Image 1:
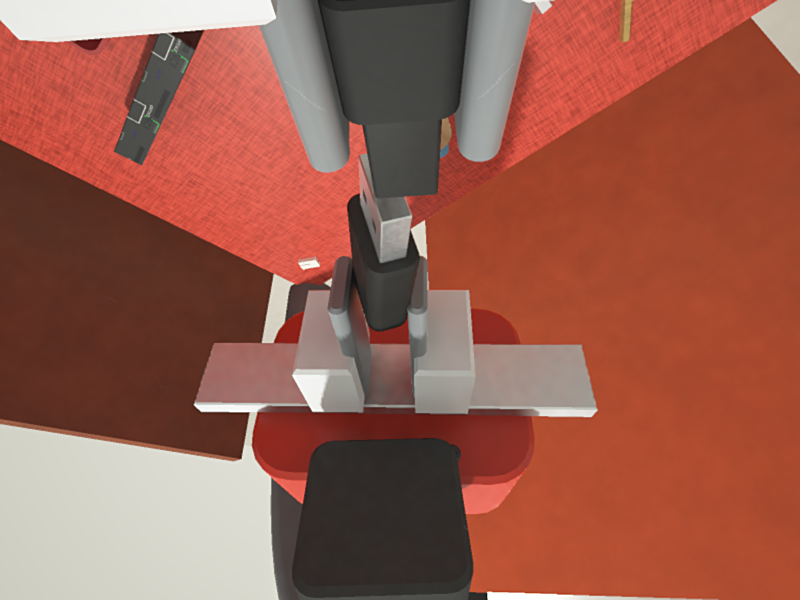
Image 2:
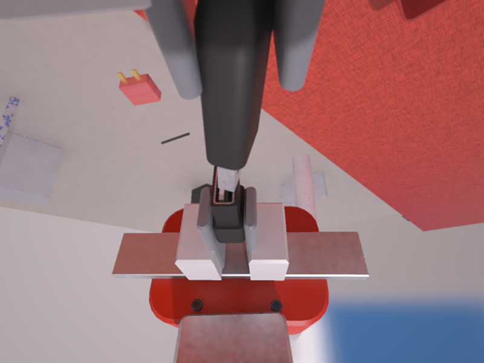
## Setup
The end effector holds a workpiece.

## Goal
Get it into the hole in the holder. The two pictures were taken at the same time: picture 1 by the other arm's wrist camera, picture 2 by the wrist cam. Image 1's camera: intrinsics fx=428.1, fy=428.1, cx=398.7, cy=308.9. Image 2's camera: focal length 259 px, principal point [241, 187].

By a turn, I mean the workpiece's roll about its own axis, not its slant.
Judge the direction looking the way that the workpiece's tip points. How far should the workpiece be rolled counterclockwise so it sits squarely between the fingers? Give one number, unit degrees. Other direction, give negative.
18

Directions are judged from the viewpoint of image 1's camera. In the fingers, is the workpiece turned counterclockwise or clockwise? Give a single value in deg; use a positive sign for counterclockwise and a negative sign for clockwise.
18

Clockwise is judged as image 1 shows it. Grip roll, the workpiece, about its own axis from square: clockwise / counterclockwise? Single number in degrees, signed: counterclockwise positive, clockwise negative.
18

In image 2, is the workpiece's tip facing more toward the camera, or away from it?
Away
